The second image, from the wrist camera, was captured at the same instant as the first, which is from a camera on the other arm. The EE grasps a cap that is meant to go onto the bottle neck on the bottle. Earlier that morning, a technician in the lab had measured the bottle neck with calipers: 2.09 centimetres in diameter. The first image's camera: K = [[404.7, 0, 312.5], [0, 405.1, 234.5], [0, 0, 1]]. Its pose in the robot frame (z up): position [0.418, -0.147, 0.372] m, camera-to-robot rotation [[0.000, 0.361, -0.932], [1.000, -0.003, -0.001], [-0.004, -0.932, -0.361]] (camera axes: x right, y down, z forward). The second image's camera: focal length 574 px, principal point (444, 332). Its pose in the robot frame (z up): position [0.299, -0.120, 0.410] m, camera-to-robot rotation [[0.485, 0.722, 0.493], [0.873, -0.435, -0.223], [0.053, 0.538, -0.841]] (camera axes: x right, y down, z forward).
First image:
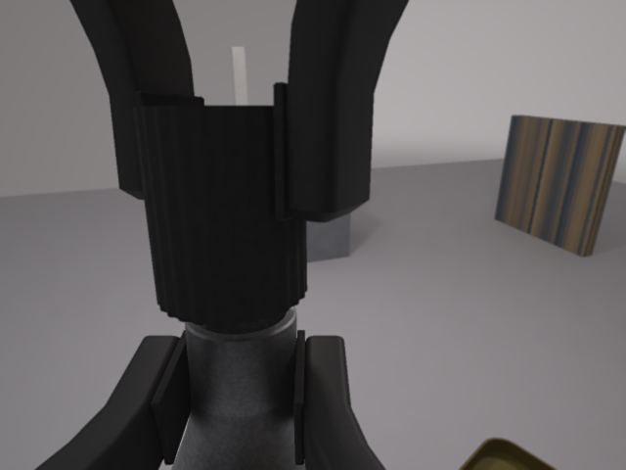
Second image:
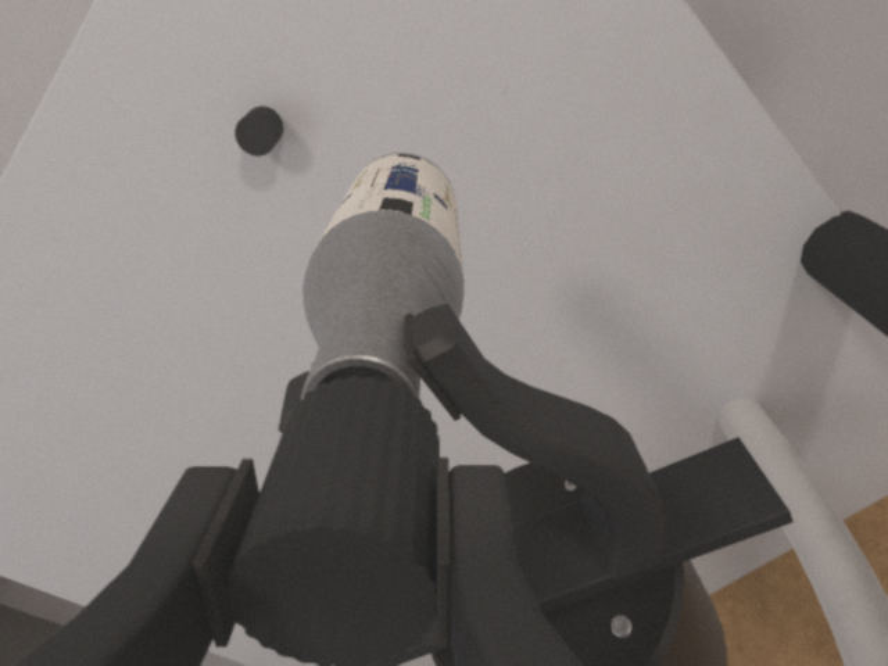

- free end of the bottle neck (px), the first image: (241, 311)
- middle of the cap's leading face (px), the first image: (234, 290)
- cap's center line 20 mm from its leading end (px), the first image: (227, 178)
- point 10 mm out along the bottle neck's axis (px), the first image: (239, 261)
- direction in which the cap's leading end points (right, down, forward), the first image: [0.01, 0.96, 0.28]
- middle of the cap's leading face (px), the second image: (363, 440)
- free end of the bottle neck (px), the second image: (360, 407)
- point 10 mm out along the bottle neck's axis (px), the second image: (352, 443)
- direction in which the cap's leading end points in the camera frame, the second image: [-0.01, -0.48, 0.88]
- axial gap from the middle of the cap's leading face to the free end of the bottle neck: 5.7 mm
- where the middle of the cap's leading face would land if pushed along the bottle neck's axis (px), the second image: (366, 420)
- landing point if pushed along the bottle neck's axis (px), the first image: (236, 319)
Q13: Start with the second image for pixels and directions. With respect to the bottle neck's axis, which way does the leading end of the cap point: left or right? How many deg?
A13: 0.3° left
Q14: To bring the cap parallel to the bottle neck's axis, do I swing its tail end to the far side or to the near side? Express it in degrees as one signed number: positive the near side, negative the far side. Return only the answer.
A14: 1.0
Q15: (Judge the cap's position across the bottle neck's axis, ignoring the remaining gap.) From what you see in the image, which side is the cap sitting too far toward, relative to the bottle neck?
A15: The right
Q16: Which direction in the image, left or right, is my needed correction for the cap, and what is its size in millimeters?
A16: Left, 1.6 mm
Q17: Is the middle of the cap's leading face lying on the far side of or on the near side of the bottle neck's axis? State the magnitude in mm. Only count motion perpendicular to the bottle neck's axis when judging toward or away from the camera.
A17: 2.5 mm to the far side
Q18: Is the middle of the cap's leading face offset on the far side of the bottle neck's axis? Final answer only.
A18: yes
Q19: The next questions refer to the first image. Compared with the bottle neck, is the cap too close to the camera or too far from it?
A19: Too close
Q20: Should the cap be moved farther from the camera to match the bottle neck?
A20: Yes
